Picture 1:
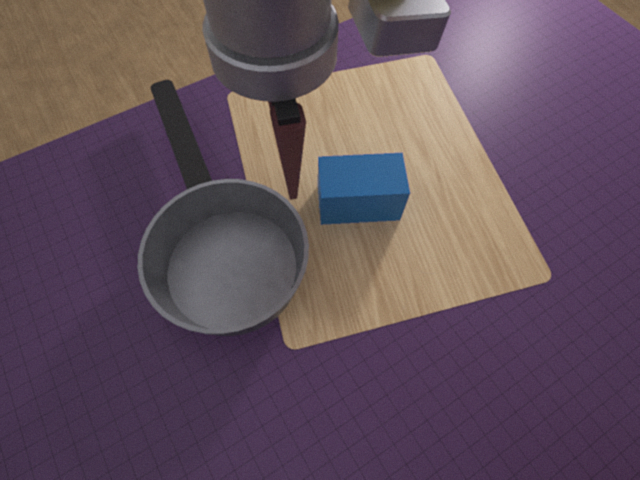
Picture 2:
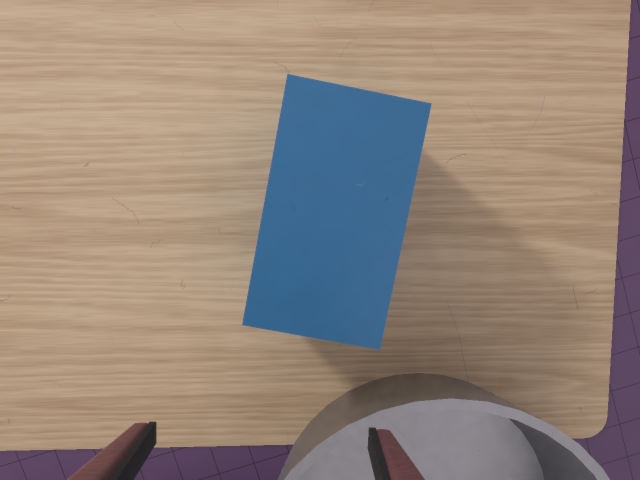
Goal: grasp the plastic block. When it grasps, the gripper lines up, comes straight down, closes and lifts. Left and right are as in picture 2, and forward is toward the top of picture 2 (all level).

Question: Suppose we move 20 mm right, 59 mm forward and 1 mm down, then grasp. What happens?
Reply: The fingers miss it, and close on air.

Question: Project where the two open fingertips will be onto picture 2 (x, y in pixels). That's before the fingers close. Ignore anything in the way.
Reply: (224, 219) and (441, 228)

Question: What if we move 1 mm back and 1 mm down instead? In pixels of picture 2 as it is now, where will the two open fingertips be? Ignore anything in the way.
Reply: (158, 434) and (367, 439)

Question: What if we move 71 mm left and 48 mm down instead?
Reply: (12, 368) and (168, 372)

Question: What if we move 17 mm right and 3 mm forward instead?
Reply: (218, 421) and (427, 427)

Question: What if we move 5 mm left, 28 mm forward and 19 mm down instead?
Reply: (157, 315) and (345, 321)
